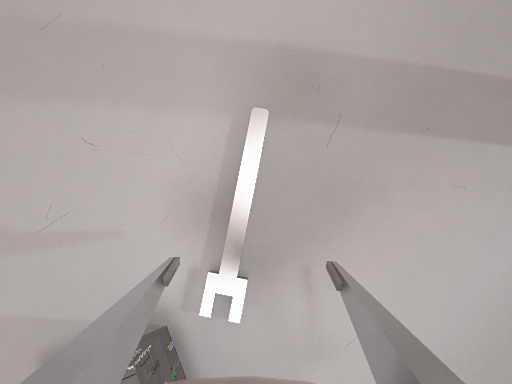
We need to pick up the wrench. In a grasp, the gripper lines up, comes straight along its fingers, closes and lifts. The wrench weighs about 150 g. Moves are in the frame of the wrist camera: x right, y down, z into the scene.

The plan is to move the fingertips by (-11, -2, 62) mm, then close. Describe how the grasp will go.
It's held firmly, and lifts cleanly.

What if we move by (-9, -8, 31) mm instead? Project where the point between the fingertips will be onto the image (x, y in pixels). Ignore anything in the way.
(238, 236)

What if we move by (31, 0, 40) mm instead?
(300, 247)

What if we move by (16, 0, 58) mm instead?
(275, 242)

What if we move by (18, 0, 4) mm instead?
(287, 260)
